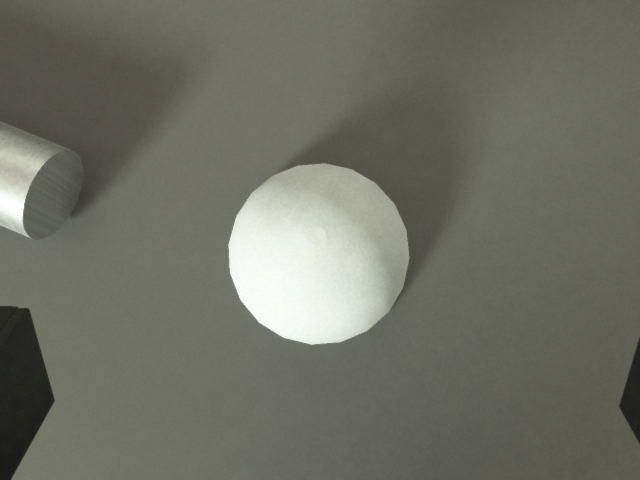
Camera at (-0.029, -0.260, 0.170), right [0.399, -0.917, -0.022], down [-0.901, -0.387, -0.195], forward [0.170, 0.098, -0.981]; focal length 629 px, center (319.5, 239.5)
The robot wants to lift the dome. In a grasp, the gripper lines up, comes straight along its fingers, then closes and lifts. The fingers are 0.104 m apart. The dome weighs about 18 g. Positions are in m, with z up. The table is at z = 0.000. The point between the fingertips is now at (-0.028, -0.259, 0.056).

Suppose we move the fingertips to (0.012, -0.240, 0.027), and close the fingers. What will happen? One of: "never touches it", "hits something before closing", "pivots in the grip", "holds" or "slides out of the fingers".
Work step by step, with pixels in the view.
Open fingertips: (108, 169) and (547, 170)
Their height above the table: 0.027 m
Way in: clear.
The fingers overlap it by 0.006 m from their tips.
They meet a corner or a slope.
That's too steep for friction to hold.
Answer: slides out of the fingers

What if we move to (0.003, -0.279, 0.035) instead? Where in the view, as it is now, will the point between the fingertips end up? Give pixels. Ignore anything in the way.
(473, 262)

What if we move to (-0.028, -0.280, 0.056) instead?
(443, 406)
